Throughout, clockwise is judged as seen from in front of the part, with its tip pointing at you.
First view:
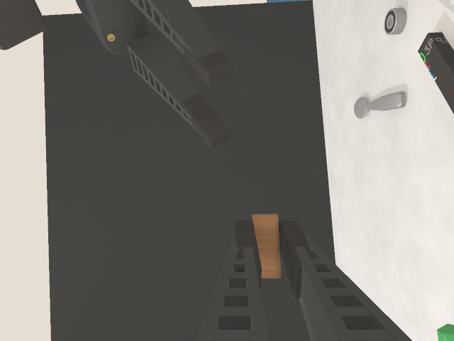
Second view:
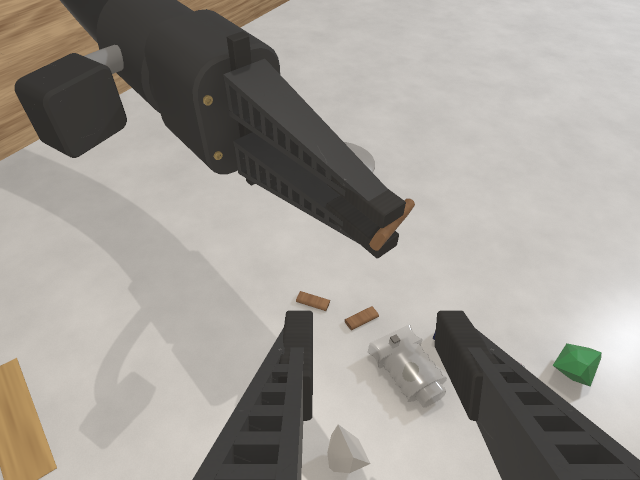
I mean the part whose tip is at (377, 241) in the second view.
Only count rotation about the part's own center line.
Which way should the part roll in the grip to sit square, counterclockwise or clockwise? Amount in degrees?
Counterclockwise, 16 deg
